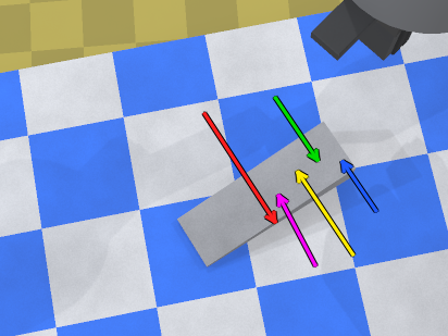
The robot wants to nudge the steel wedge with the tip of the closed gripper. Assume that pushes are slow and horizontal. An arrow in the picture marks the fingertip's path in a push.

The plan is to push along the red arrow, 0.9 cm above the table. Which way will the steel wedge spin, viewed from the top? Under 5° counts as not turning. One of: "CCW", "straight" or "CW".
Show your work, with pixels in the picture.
The push goes from (204, 113) to (274, 221).
In the picture, it goes mostly down.
The center of mass is at (283, 184).
The push's line passes left of the center of mass.
Pushing down, left of the center of mass, turns it counterclockwise.
Answer: CCW
